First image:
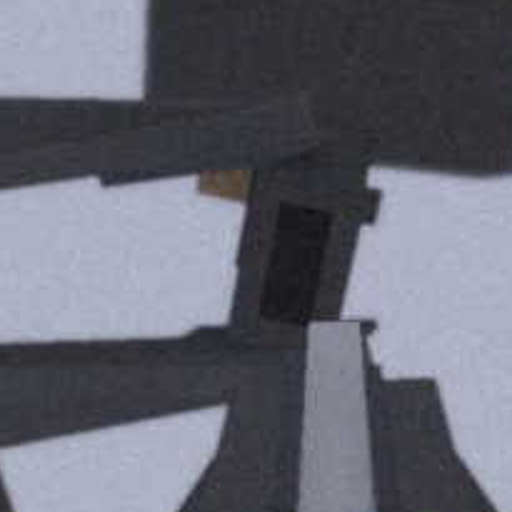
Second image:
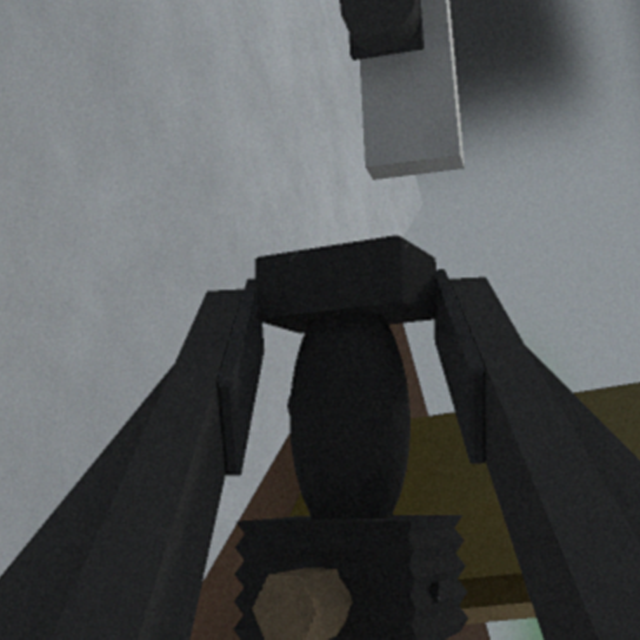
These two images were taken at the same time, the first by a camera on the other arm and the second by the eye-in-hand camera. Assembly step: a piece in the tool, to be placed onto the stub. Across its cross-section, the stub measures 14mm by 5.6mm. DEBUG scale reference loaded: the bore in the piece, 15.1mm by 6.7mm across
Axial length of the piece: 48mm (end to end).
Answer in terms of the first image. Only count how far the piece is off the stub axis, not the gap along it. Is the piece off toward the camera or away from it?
toward
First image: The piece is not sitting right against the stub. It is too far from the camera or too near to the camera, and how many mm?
Too near to the camera, by 9.7 mm.
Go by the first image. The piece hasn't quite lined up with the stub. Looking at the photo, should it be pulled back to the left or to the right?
It should be pulled back to the right.
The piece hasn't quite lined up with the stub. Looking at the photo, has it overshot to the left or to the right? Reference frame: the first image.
It has overshot to the left.
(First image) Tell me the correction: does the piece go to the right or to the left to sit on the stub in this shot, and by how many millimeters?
To the right, 5.3 millimeters
